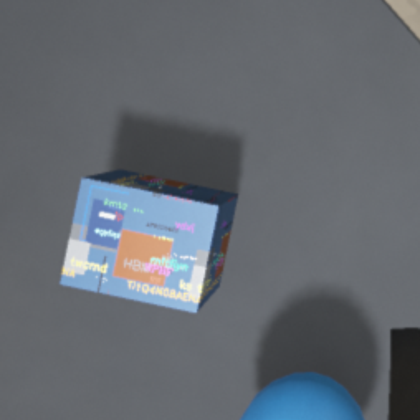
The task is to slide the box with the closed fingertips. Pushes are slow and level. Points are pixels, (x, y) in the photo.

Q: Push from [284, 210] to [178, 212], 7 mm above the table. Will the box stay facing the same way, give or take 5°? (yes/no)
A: no
